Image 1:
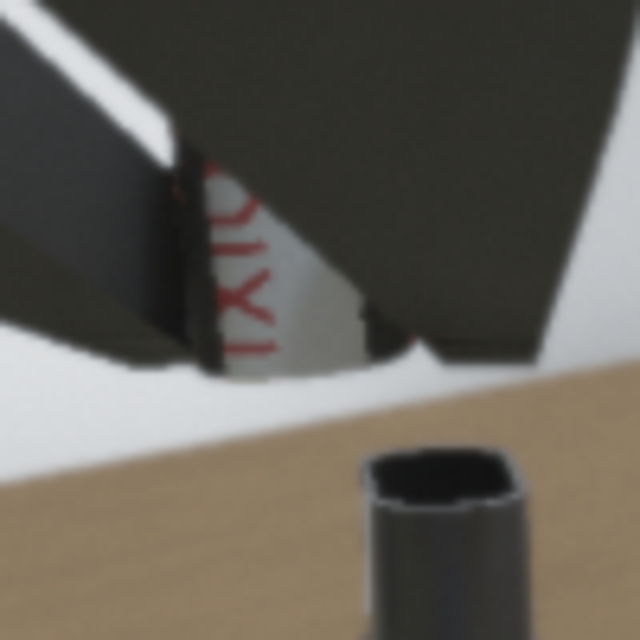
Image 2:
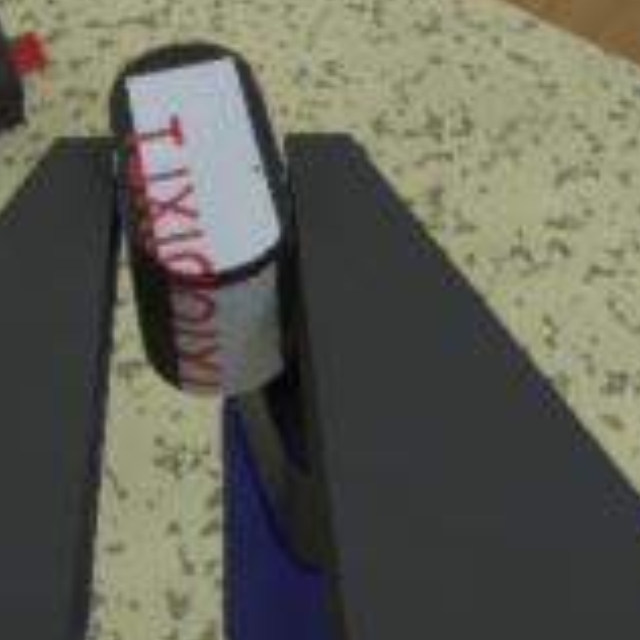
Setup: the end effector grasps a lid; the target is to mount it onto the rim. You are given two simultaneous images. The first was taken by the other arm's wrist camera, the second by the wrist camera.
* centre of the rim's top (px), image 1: [441, 475]
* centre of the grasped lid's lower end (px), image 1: [312, 346]
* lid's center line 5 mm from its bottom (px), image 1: [302, 251]
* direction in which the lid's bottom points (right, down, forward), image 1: [0.10, 0.98, 0.18]
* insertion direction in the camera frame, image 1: [0.05, 0.98, 0.17]
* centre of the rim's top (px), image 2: [309, 369]
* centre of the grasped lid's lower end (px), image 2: [207, 271]
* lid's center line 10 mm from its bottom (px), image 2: [198, 175]
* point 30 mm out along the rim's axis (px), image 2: [316, 63]
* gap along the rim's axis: 6.1 mm
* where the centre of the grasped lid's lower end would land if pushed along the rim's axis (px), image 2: [208, 327]
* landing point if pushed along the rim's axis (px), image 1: [318, 461]
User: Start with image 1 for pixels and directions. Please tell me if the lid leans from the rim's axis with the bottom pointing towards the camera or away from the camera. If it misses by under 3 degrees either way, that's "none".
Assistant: none
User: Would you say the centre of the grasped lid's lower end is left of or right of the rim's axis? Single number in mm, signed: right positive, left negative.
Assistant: -6.3
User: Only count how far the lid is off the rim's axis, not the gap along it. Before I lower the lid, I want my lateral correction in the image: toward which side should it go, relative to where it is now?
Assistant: The right.
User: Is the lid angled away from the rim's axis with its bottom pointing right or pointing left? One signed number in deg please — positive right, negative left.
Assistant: 3
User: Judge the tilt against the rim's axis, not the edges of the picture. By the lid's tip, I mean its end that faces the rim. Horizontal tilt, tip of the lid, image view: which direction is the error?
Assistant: Right
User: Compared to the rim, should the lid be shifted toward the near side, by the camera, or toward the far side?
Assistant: Toward the near side, 5.3 mm.
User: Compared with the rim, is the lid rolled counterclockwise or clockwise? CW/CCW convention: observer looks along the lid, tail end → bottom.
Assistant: clockwise
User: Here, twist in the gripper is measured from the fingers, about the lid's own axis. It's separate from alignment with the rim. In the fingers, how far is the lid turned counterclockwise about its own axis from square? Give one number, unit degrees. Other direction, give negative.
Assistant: 11
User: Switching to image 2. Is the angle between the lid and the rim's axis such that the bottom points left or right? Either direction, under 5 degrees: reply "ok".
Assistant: ok
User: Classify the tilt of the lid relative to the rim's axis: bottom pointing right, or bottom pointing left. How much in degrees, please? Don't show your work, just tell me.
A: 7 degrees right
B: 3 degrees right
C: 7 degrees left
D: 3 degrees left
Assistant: B
